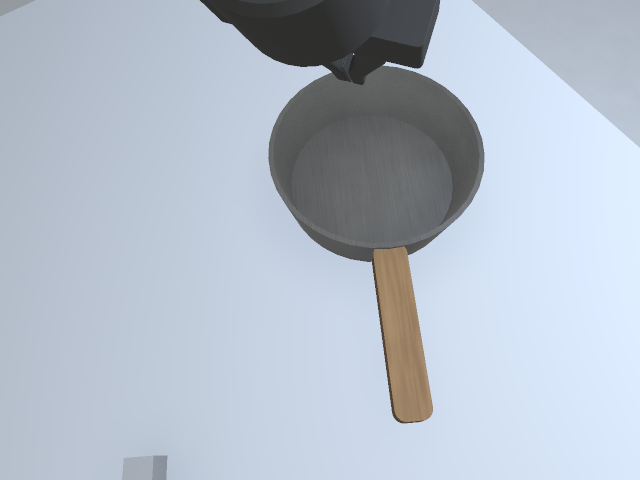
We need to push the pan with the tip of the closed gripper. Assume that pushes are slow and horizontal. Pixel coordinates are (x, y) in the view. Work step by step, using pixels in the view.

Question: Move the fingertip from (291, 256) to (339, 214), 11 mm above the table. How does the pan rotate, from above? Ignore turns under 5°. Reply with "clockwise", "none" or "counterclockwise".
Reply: Center of mass: (373, 180)
Looking along the push, its line passes 1 mm right of the center of mass.
That leaves almost no lever to turn it.
Answer: none
